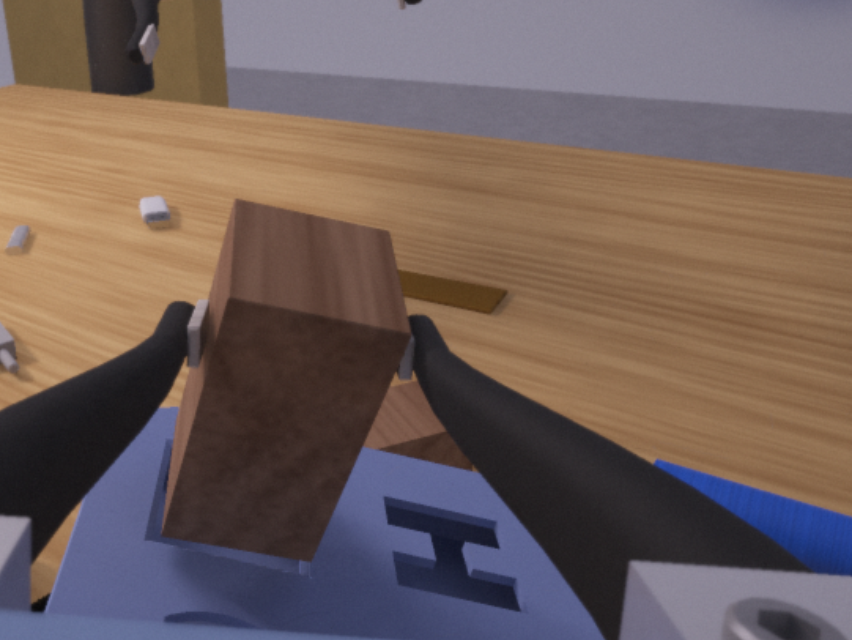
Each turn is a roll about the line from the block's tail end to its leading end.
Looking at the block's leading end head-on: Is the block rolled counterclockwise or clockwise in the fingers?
Clockwise
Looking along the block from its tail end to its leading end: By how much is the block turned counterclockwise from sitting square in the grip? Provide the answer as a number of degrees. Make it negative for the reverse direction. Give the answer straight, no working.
2
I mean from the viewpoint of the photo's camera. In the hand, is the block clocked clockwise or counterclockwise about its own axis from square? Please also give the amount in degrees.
2 degrees counterclockwise
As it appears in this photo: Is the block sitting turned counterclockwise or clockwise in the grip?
Counterclockwise
